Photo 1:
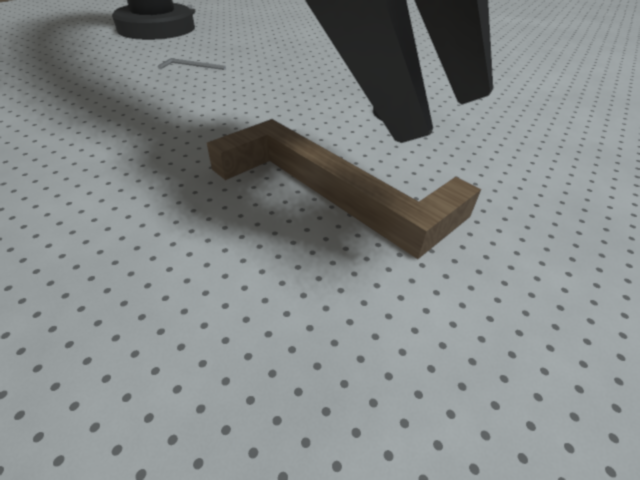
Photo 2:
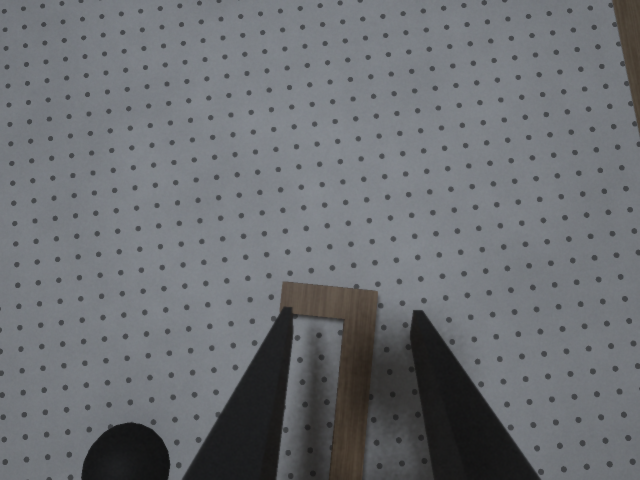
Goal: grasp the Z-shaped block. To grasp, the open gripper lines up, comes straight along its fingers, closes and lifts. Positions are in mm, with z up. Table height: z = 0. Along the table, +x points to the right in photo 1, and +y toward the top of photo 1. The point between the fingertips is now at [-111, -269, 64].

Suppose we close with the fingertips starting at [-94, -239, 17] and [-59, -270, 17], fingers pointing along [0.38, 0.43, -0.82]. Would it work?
Yes.
